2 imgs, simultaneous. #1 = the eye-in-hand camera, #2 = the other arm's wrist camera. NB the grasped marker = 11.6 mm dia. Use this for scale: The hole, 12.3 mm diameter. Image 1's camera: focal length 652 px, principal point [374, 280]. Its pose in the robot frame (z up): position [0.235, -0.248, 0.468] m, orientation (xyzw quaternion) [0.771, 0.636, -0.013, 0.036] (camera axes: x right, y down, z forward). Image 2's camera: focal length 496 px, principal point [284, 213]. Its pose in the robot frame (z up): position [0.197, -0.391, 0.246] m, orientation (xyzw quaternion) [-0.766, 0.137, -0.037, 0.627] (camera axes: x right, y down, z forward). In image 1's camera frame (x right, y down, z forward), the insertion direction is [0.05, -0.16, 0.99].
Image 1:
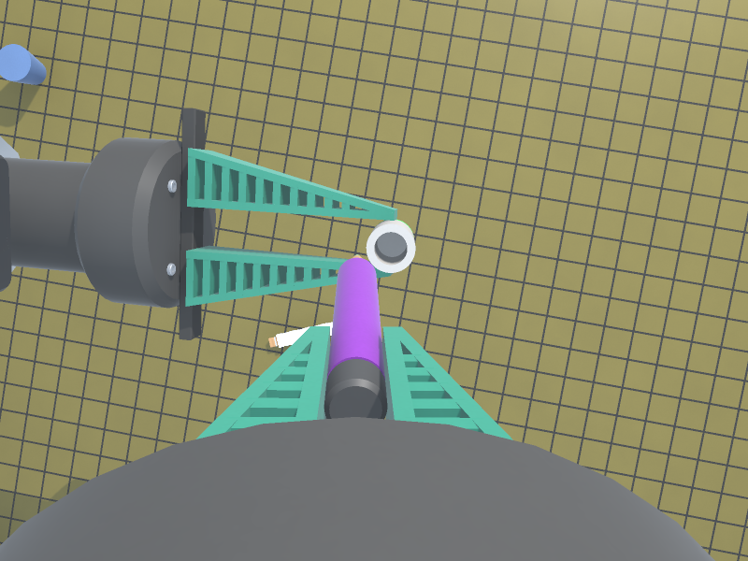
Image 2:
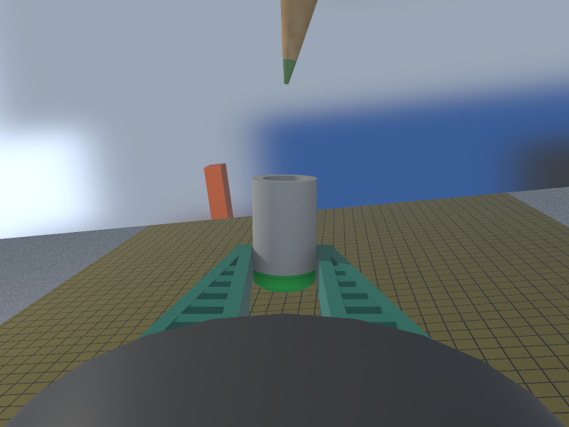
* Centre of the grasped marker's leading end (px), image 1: [357, 255]
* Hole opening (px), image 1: [390, 248]
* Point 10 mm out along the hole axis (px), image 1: [390, 251]
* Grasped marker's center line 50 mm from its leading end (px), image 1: [356, 307]
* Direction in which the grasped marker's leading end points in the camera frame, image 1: [-0.02, -0.31, 0.95]
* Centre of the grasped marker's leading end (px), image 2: [286, 83]
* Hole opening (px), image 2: [284, 178]
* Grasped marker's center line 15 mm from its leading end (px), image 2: [295, 22]
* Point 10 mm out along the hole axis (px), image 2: [284, 142]
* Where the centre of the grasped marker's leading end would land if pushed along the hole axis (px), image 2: [286, 182]
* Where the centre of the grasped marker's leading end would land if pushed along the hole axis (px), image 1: [361, 247]

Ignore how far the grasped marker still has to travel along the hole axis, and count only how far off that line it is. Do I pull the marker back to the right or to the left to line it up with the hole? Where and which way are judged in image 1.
right

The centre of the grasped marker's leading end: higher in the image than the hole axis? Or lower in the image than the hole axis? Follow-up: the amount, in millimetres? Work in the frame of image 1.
0 mm

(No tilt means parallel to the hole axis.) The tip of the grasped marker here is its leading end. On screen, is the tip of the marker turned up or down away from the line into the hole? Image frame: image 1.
up

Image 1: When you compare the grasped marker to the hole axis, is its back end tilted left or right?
Right

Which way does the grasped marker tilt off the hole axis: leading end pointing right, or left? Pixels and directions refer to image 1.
Left
